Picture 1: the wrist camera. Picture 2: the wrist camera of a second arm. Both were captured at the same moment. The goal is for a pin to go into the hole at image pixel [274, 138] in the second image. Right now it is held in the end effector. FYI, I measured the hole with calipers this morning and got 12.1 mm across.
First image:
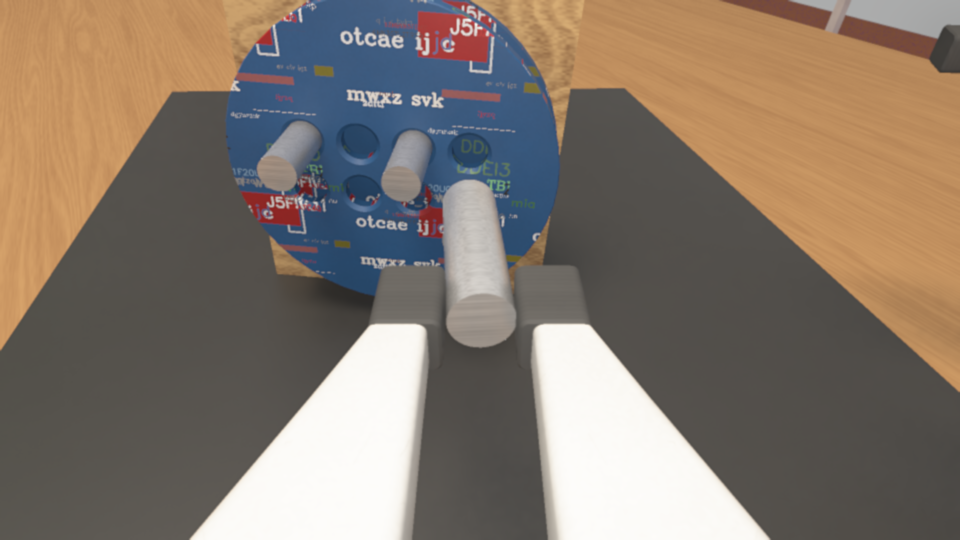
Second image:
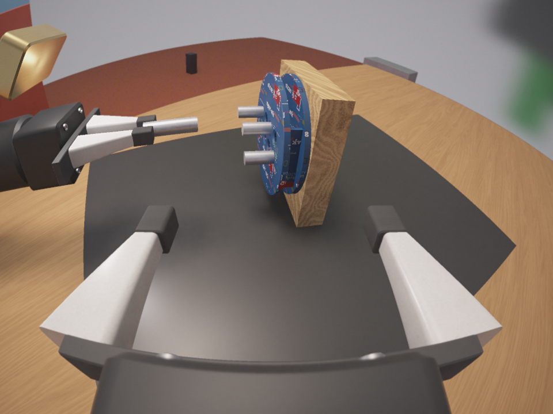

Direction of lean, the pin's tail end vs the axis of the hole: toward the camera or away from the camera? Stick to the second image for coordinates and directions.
toward
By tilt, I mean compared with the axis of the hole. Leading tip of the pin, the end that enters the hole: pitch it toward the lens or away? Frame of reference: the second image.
Toward the lens
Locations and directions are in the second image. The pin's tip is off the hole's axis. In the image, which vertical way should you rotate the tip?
Down
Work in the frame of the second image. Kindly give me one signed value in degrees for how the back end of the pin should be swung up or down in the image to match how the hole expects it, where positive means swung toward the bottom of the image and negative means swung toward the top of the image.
-2°
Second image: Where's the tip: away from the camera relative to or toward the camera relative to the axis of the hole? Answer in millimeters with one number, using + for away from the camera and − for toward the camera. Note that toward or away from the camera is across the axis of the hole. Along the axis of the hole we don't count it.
-11.5
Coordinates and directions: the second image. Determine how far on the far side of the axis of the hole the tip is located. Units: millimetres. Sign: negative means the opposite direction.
-11.5
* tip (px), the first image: (469, 203)
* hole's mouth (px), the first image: (469, 153)
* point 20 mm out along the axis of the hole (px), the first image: (464, 182)
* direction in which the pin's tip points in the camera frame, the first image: [-0.07, -0.58, 0.81]
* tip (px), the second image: (197, 124)
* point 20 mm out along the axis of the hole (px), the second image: (250, 139)
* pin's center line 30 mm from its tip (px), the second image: (157, 128)
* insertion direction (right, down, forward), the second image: [0.98, -0.08, 0.21]
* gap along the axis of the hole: 62.1 mm
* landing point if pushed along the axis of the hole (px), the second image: (277, 121)
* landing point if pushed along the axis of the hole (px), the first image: (484, 103)
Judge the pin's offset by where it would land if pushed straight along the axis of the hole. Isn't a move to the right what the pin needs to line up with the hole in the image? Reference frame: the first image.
No
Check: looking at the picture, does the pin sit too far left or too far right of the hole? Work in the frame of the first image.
Too far right
